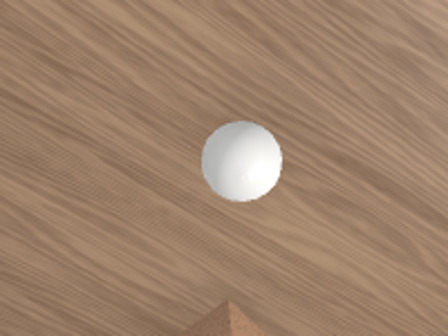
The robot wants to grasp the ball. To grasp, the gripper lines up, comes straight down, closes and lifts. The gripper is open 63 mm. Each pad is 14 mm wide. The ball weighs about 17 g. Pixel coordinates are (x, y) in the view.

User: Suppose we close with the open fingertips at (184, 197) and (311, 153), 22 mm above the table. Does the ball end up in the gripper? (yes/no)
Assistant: yes
